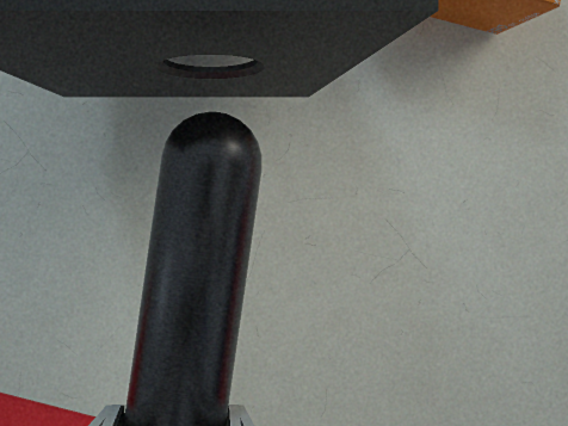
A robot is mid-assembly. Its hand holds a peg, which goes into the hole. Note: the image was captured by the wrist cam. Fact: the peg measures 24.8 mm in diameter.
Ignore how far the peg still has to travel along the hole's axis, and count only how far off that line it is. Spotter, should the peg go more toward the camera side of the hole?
No
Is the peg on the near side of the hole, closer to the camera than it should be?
Yes
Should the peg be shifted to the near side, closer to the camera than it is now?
No
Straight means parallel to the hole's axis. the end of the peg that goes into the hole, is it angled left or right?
right
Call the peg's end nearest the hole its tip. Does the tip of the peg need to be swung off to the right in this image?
No.
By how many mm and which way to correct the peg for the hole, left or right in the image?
2.1 mm left
